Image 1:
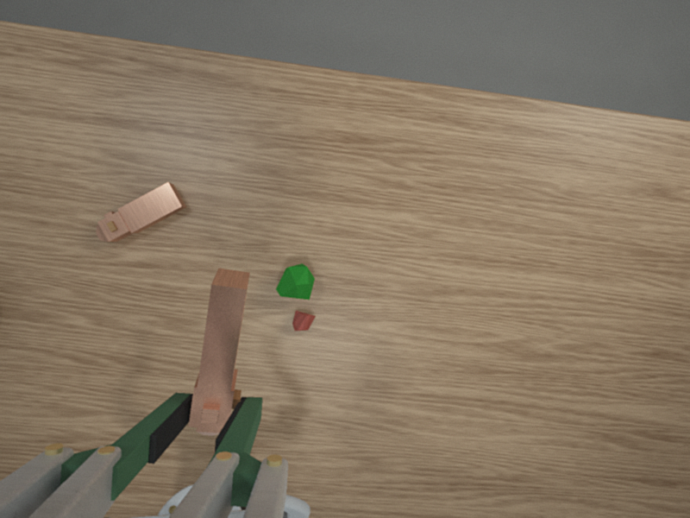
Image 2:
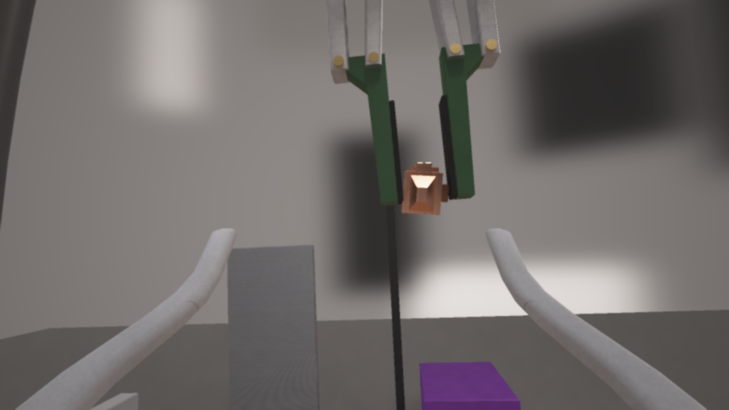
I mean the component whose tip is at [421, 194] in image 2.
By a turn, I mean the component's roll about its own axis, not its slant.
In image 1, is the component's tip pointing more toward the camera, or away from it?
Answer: away
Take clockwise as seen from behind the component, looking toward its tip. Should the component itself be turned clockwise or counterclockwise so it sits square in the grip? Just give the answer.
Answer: clockwise
